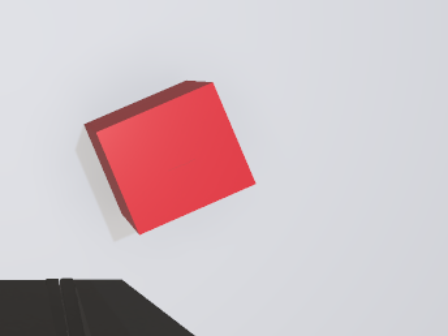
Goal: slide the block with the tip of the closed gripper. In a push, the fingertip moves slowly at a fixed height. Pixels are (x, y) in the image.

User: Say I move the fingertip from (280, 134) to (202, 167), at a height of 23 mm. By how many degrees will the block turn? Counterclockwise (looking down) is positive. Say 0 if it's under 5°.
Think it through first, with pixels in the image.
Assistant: In the image, it goes mostly left.
The center of mass is at (164, 152).
The push's line passes below the center of mass.
Pushing left, below the center of mass, turns it clockwise.
Answer: -32
